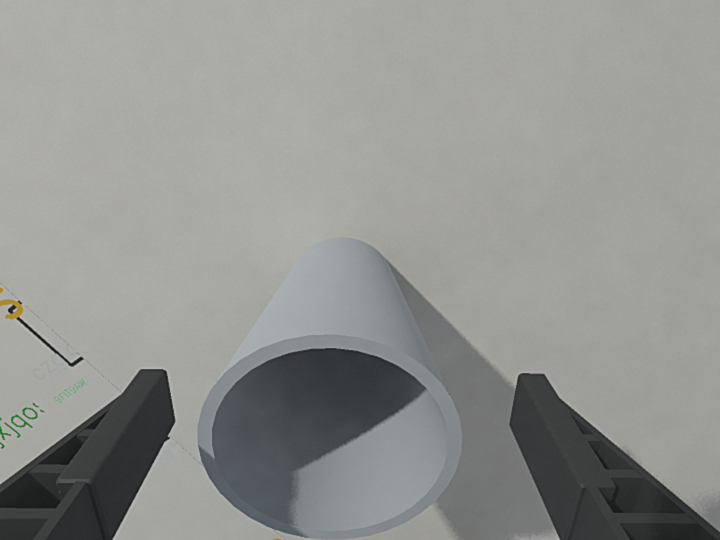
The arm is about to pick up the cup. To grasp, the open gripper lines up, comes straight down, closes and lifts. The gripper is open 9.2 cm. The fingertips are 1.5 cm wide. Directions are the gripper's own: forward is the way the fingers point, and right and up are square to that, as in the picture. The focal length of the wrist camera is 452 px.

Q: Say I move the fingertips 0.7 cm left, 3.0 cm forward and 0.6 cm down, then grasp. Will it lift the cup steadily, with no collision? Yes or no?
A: Yes
